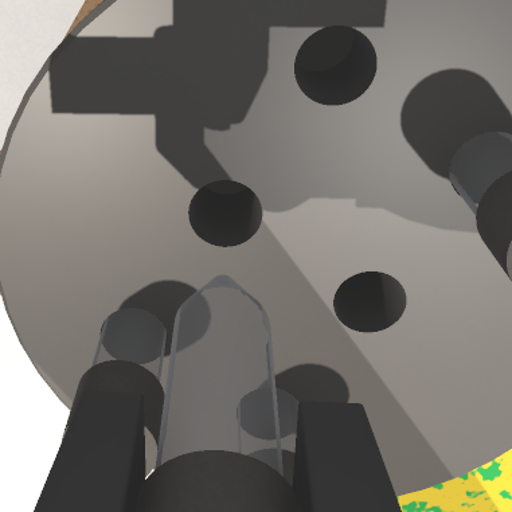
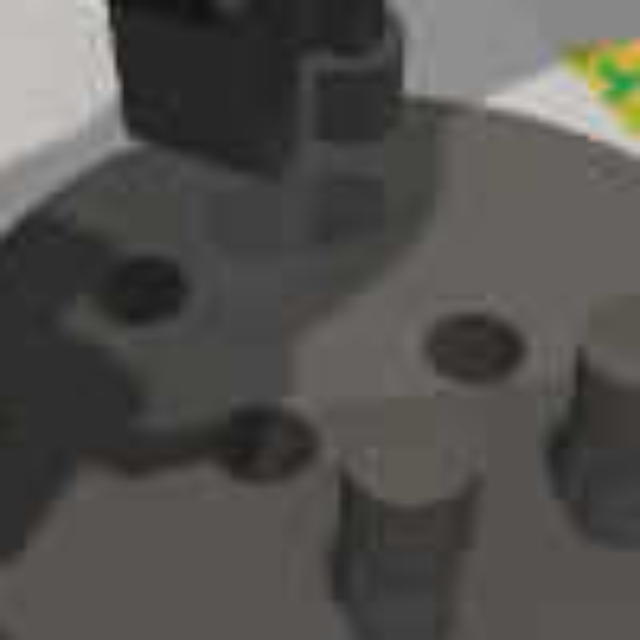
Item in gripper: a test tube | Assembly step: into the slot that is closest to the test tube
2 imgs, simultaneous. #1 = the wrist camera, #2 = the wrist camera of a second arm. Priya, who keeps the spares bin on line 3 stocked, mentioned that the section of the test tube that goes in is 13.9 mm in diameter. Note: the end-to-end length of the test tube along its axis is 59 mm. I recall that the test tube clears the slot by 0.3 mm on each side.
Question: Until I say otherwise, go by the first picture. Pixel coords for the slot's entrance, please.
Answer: (225, 214)
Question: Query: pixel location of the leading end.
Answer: (222, 283)
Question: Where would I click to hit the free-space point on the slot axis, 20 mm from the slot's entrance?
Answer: (224, 264)
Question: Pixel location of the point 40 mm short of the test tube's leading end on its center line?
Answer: (218, 475)
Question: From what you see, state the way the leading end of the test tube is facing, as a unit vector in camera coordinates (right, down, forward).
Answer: [0.09, -0.38, 0.92]
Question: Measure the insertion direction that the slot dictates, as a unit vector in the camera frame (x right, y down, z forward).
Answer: [0.09, -0.38, 0.92]
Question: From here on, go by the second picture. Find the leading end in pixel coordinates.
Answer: (258, 308)
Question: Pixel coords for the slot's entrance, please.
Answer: (263, 444)
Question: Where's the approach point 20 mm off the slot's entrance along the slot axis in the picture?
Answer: (261, 343)
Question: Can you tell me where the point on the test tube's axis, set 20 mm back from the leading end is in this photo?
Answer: (255, 192)
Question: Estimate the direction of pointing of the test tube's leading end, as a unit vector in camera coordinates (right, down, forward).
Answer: [-0.07, 0.66, 0.75]
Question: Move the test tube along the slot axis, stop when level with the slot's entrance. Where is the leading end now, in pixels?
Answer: (261, 445)
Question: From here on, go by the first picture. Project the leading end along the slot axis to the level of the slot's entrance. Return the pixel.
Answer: (224, 213)
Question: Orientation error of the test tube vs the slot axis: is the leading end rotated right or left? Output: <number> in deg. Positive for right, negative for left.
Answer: 0.0
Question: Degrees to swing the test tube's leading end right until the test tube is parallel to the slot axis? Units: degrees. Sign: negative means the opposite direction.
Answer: 0.0
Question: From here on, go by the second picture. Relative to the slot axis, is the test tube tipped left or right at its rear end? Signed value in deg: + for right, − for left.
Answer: 0.0
